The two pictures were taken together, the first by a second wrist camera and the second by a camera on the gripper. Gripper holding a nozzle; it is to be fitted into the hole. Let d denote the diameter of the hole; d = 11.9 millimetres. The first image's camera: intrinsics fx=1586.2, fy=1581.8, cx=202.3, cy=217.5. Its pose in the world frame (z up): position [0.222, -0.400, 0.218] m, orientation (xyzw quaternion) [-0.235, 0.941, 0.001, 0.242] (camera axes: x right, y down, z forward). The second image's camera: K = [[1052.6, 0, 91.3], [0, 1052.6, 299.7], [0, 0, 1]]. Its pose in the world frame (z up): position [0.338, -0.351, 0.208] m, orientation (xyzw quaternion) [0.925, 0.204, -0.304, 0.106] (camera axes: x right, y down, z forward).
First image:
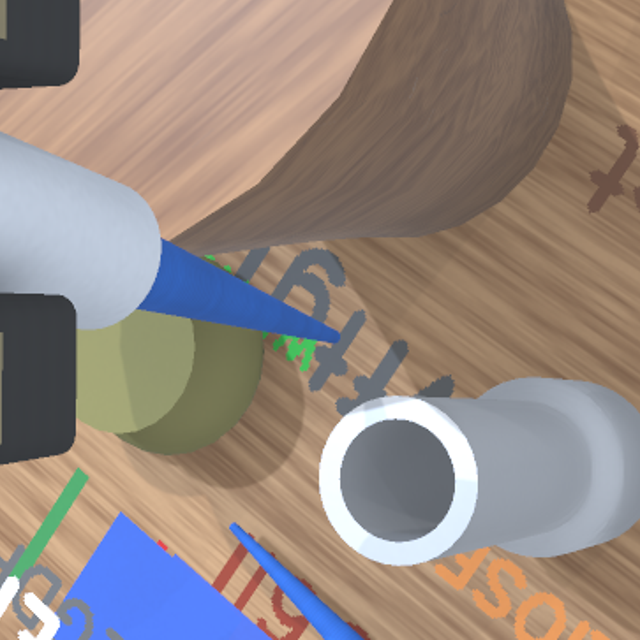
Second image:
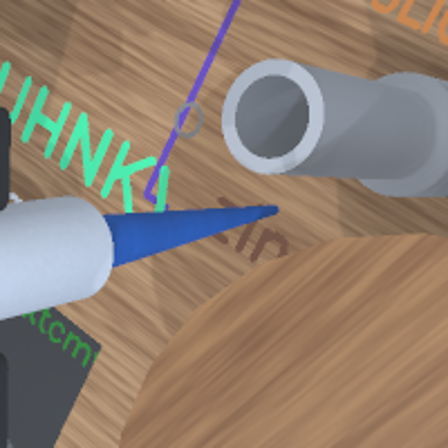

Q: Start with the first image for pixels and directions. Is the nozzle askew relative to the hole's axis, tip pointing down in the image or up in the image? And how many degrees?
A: down, 5°
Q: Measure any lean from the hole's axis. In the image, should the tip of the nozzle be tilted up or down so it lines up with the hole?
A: up
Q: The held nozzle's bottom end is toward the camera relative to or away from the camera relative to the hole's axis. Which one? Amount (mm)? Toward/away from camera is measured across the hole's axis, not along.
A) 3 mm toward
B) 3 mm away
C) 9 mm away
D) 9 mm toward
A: B
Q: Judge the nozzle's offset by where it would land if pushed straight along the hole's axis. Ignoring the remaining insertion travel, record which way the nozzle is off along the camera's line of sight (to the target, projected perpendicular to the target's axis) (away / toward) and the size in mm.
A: Away, 3 mm
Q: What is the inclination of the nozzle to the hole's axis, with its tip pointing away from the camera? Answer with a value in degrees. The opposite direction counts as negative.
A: 0
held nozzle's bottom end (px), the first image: (334, 336)
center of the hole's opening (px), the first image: (396, 480)
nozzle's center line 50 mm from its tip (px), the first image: (57, 241)
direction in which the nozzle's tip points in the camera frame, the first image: [0.45, 0.19, 0.87]
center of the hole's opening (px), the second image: (271, 116)
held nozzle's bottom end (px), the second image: (274, 209)
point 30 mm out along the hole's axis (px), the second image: (155, 100)
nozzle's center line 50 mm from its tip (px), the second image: (40, 254)
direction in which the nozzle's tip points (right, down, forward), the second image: [0.60, -0.16, 0.78]
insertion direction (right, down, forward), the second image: [0.60, -0.07, 0.79]
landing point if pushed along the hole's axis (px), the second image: (300, 209)
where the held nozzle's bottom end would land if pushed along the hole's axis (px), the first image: (363, 340)
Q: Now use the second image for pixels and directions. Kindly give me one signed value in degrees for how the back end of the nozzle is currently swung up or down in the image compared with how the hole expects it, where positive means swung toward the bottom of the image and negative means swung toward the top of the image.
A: +5°
